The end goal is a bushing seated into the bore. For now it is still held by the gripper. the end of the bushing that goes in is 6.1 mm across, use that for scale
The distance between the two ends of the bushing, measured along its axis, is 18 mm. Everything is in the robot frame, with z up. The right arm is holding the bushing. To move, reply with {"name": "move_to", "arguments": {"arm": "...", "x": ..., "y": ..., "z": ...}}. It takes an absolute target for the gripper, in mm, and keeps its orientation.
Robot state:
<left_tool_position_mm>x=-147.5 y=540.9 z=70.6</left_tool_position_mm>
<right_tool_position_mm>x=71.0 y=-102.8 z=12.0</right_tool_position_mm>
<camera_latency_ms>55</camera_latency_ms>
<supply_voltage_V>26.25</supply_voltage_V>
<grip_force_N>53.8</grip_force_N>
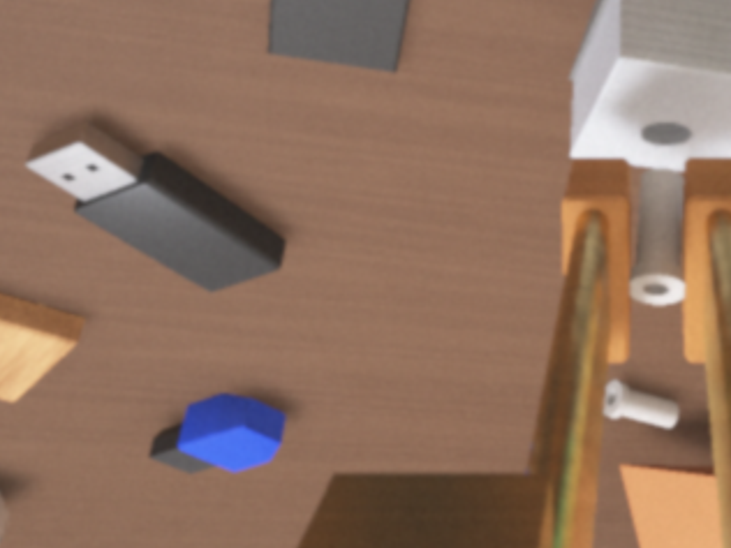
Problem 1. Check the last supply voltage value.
26.25 V
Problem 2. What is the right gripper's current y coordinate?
-102.8
